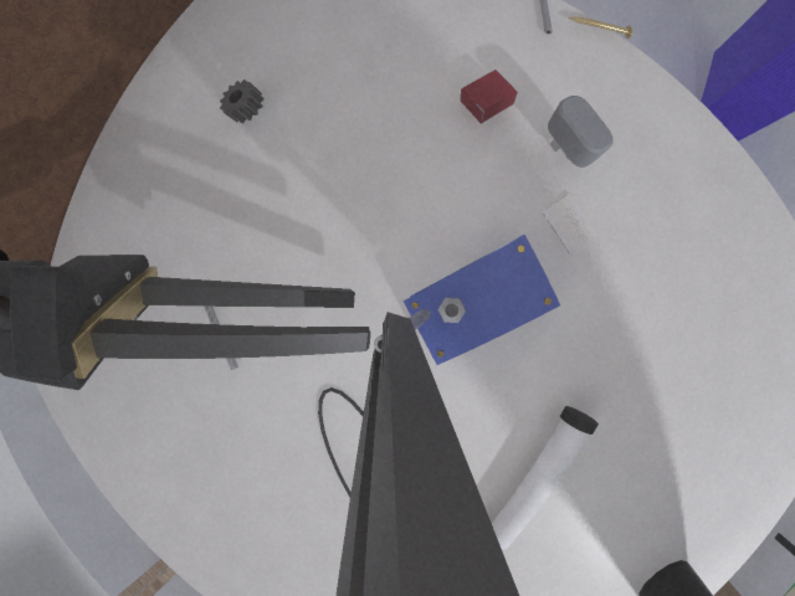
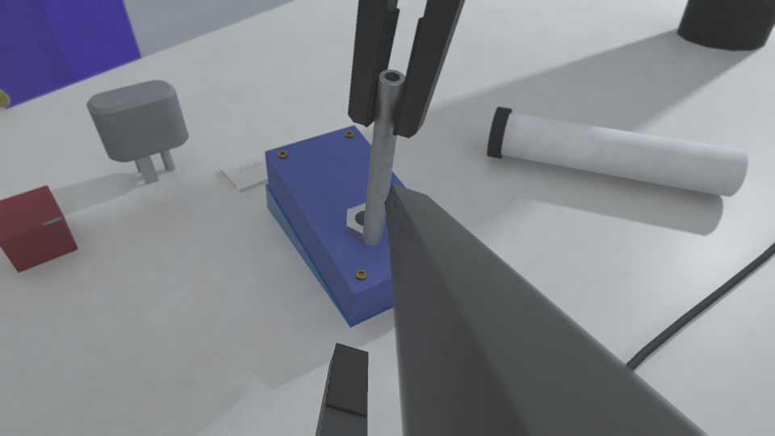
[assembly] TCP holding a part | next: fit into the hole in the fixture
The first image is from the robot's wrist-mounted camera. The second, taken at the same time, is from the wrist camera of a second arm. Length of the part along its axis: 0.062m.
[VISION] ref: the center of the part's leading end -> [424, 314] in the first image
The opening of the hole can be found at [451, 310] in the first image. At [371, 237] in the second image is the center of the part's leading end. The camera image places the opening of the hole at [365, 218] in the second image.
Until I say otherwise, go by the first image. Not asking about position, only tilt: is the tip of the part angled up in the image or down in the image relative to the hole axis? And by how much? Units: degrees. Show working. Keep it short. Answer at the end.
Tip at [424, 314]
20 mm back along its center line: [414, 322]
If it were straight, that would be at [414, 322]
The difference has a component of 0.0 px down in the image
At about 2.09 px/mm, that's 0.0 / 2.09 = 0.0 mm
Its back end leans asin(0.0 / 20) = 0° that way
Final answer: 0°

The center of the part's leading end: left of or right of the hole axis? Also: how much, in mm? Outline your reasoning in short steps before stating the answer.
Tip at [424, 314], hole at [451, 310]
Gap along the axis ≈ 5.8 mm
Pushed straight in, it lands at [427, 312]
Its miss has a component of 24.3 px left
Scale that way ≈ 1.83 px/mm
Offset = 24.3 / 1.83 = 13.3 mm
Final answer: 13.3 mm left

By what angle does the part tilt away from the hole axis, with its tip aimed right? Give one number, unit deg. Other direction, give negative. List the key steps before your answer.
Tip at [424, 314]
20 mm back along its center line: [414, 322]
If it were straight, that would be at [414, 322]
The difference has a component of 0.0 px left
At about 2.06 px/mm, that's 0.0 / 2.06 = 0.0 mm
Its back end leans asin(0.0 / 20) = 0° that way
Final answer: 0

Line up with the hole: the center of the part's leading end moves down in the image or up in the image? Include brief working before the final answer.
Tip at [424, 314], hole at [451, 310]
Gap along the axis ≈ 5.8 mm
Pushed straight in, it lands at [427, 312]
Its miss has a component of 3.4 px down in the image
Scale that way ≈ 1.84 px/mm
Offset = 3.4 / 1.84 = 1.8 mm
Final answer: up
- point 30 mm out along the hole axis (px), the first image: [440, 321]
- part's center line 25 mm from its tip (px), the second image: [378, 184]
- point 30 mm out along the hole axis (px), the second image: [371, 155]
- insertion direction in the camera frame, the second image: [-0.10, 0.65, 0.75]
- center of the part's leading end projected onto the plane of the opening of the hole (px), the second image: [370, 248]
